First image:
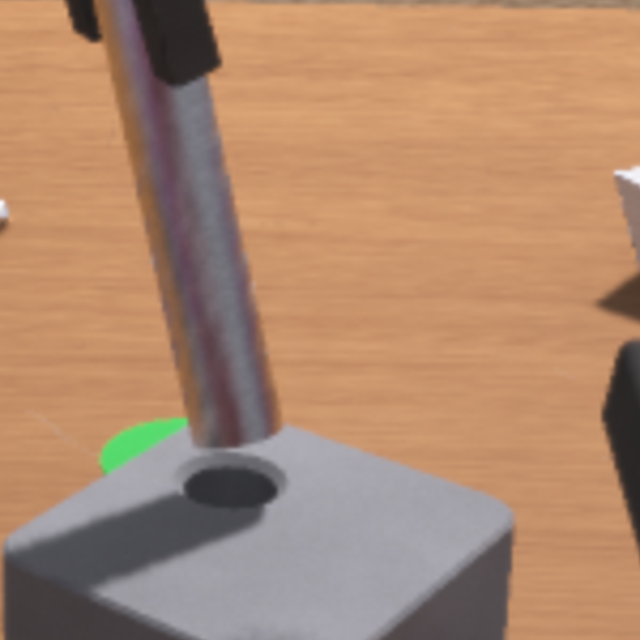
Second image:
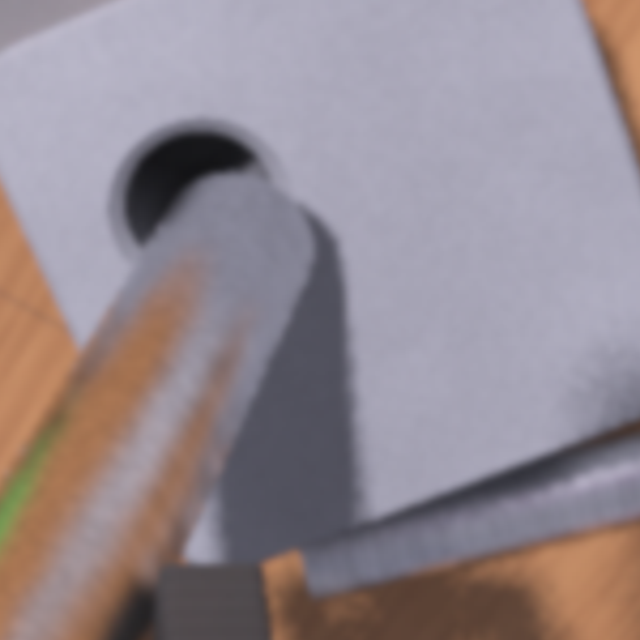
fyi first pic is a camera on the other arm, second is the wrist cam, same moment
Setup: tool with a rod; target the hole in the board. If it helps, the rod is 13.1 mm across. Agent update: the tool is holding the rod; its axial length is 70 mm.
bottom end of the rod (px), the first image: [238, 434]
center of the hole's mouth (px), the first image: [230, 479]
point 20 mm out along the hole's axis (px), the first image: [233, 353]
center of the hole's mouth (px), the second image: [199, 207]
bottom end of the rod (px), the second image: [237, 245]
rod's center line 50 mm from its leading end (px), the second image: [72, 555]
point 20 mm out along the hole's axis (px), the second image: [219, 287]
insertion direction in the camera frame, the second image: [0.00, -0.39, 0.92]
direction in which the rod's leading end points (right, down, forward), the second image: [0.30, -0.45, 0.84]
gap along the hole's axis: 8.5 mm
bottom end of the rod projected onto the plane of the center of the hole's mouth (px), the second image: [228, 212]
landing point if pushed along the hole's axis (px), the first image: [236, 488]
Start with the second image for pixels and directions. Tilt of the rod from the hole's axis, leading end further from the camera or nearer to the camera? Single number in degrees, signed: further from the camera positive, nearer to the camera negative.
0
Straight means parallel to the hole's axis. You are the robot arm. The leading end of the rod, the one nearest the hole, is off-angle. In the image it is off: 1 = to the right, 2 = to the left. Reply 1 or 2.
1
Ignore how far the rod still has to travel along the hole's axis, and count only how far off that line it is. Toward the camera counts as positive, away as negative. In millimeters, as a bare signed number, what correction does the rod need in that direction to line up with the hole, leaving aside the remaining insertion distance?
1.2
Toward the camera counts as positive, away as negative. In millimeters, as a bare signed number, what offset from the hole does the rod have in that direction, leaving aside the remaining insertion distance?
-1.2
